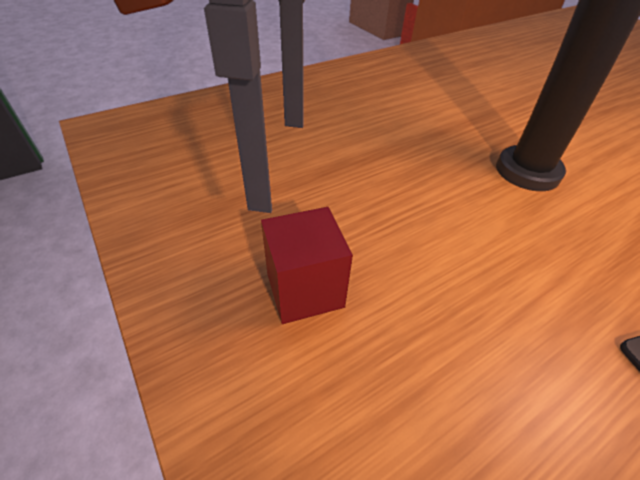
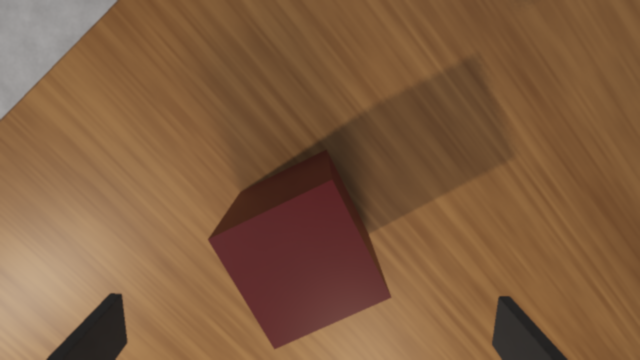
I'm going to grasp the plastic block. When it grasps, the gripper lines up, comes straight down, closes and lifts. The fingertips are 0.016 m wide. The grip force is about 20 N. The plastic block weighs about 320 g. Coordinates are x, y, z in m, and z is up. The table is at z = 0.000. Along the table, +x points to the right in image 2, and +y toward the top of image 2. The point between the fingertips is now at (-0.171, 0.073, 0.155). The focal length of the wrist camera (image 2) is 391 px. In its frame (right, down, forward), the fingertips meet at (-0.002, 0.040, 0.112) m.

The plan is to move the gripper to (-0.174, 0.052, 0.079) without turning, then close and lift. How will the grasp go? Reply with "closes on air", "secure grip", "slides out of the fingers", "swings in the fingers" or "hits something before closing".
secure grip

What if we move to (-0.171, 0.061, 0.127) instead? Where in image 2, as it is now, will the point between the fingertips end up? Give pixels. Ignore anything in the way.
(312, 303)

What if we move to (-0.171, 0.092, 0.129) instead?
(311, 224)
